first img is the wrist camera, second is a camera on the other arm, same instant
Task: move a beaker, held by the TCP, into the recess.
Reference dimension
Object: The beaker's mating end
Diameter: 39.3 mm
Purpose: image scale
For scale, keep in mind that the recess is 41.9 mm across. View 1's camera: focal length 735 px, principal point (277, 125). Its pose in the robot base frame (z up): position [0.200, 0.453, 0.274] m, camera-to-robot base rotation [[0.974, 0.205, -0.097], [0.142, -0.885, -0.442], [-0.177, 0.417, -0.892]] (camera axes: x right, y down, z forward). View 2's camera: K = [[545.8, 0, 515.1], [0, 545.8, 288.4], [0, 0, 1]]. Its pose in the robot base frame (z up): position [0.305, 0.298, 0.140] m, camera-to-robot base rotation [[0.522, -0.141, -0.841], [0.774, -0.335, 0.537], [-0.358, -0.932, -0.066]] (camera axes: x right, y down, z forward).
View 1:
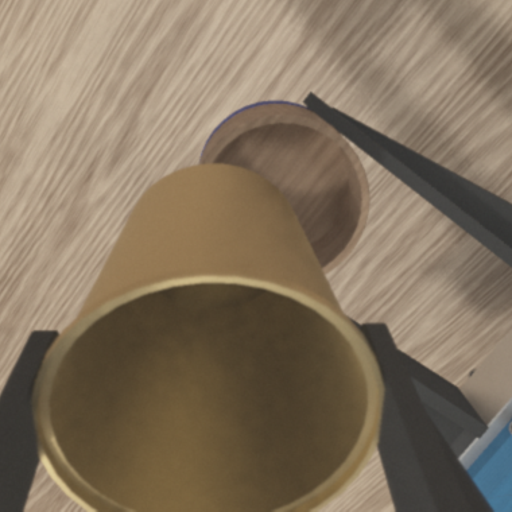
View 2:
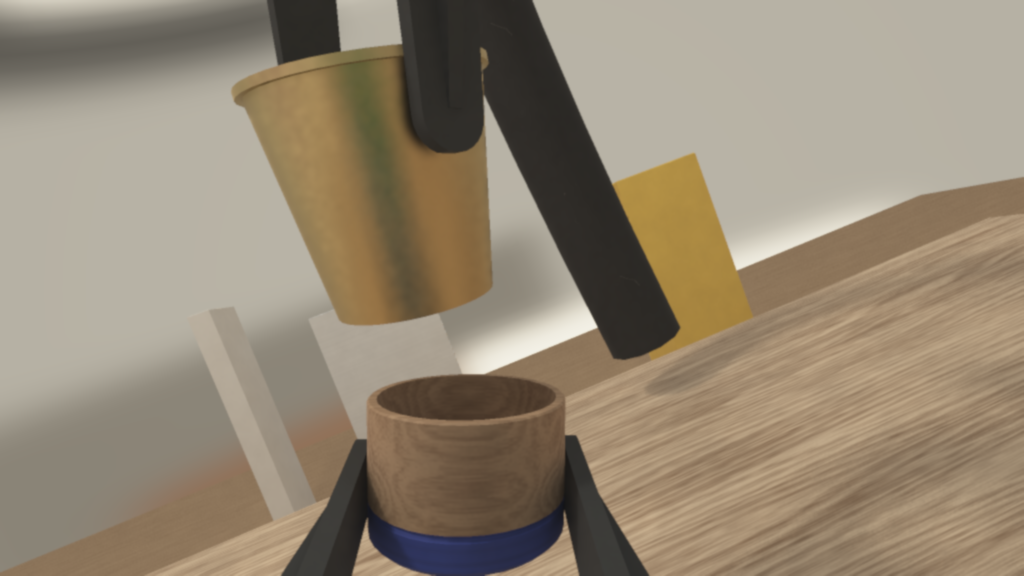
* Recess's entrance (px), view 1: (282, 202)
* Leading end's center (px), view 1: (213, 239)
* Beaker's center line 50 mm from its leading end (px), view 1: (211, 403)
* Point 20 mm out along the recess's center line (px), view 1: (288, 224)
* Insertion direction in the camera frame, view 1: [-0.07, -0.15, 0.99]
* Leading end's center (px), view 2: (417, 298)
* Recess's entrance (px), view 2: (467, 394)
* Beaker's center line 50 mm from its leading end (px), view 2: (369, 94)
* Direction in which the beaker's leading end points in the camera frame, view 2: [0.18, 0.95, 0.24]
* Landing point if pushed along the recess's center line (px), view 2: (417, 383)
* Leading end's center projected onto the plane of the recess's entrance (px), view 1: (215, 213)
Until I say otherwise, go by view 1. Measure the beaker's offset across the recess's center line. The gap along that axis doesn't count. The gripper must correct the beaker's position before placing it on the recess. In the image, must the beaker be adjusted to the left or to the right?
To the right
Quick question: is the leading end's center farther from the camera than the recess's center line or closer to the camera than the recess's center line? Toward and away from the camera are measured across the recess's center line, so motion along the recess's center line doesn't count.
Farther
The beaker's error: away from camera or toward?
Away from the camera.
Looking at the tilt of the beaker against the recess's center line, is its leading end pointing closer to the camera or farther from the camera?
Closer
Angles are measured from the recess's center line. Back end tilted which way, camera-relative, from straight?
Away from the camera.
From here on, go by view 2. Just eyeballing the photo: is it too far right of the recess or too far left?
It's too far left.
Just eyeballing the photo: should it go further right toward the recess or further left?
It should go further right.
